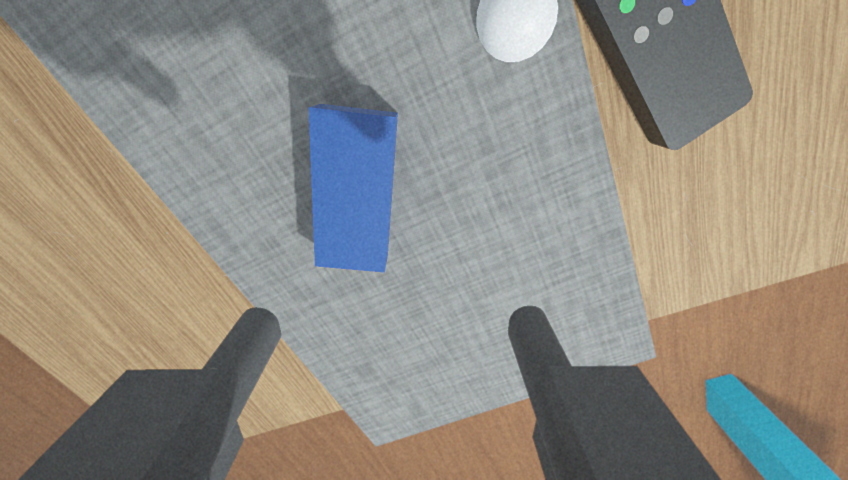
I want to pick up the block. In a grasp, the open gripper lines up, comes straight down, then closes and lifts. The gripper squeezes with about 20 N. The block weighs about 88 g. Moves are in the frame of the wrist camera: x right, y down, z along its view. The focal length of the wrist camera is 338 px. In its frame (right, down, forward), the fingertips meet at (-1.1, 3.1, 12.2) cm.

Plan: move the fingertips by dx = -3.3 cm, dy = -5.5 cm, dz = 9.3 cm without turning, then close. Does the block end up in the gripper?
Yes
